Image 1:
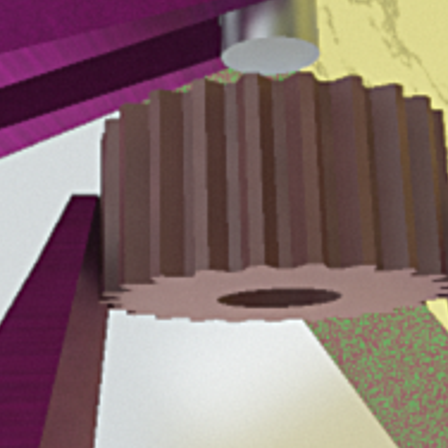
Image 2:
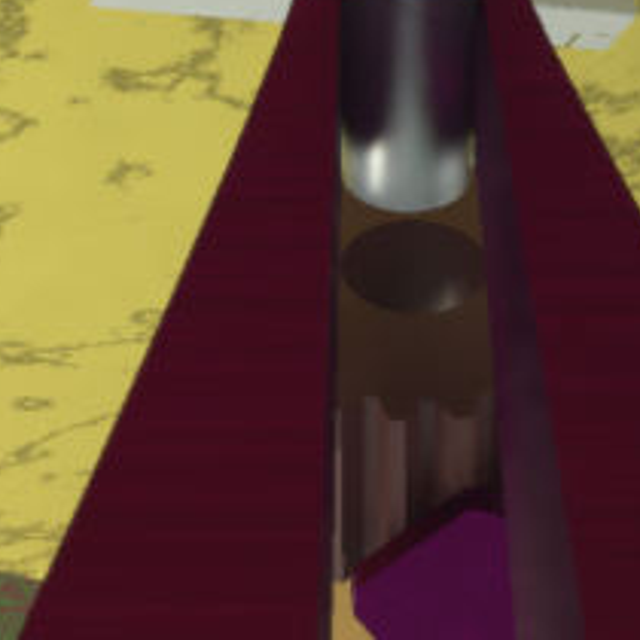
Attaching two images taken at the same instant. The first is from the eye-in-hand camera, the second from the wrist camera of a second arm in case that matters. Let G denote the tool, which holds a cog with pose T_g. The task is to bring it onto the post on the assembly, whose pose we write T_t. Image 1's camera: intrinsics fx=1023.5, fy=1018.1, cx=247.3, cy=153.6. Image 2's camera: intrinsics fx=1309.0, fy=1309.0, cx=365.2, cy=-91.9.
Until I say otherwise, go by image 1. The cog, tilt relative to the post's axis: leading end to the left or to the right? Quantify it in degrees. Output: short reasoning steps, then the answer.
Leading end at (272, 134)
20 mm back along its center line: (279, 297)
If it were straight, that would be at (279, 297)
The difference has a component of 0.5 px to the left
At about 8.66 px/mm, that's 0.5 / 8.66 = 0.1 mm
Its tail end leans asin(0.1 / 20) = 0° that way
Answer: 0°
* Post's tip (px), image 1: (271, 56)
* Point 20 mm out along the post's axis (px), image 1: (277, 211)
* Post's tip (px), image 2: (406, 172)
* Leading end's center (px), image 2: (414, 264)
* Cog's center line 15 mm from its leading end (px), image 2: (412, 384)
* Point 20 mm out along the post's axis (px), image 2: (404, 340)
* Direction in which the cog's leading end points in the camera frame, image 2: [0.00, -0.92, -0.38]
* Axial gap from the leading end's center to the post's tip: 10.5 mm
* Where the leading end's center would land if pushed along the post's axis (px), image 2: (415, 173)
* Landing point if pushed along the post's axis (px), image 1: (269, 54)
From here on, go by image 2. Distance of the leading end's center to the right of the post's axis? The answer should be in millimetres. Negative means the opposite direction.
0.9
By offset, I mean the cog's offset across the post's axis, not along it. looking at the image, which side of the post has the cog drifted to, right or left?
right
